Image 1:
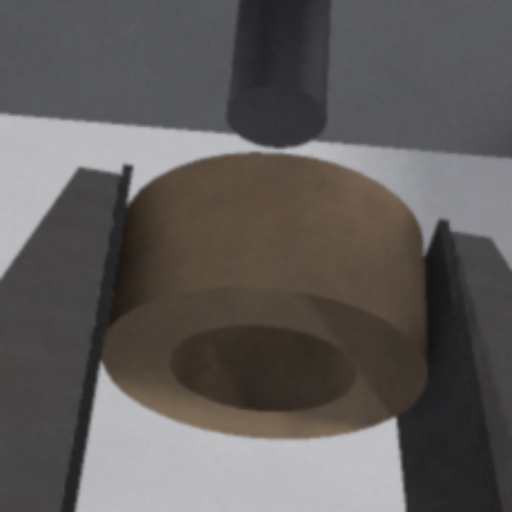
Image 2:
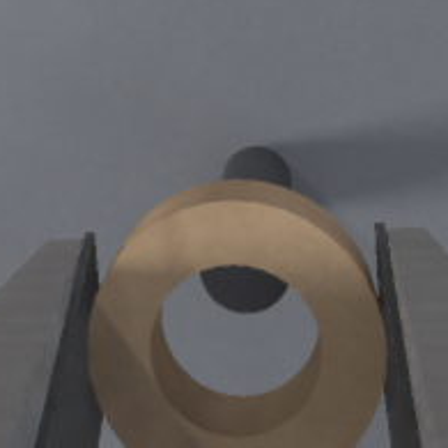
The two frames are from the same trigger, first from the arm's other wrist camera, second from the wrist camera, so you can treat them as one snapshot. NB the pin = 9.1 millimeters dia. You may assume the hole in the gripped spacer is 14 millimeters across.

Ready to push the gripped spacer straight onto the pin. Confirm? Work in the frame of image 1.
Yes. It's lined up and straight, so slide it straight on.
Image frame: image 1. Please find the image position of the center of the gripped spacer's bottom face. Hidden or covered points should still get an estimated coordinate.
[272, 239]
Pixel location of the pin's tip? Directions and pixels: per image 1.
[276, 118]
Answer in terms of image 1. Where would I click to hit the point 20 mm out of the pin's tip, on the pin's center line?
[261, 318]
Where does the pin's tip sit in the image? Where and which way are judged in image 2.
[245, 267]
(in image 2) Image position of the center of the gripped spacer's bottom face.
[240, 316]
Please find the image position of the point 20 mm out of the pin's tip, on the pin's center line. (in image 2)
[239, 317]
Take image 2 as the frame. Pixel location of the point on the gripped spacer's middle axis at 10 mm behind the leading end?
[236, 346]
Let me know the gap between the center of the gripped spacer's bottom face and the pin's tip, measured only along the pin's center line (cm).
1.4 cm
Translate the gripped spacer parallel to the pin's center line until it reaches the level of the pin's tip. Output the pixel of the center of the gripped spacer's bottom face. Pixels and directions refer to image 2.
[244, 282]
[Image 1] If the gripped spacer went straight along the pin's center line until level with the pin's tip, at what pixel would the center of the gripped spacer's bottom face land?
[281, 108]
